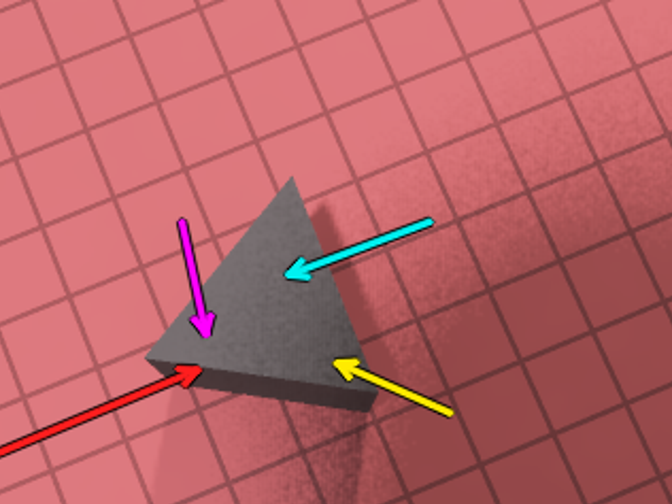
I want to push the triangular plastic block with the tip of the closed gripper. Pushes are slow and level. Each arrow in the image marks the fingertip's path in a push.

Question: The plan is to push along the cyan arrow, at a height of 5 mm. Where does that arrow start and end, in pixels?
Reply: From (429, 221) to (288, 274)

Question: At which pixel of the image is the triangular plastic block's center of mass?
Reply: (275, 326)

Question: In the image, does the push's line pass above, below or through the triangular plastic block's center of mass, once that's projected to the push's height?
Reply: Above it

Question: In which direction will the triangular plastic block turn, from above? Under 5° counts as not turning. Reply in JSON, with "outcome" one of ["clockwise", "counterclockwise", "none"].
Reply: {"outcome": "counterclockwise"}
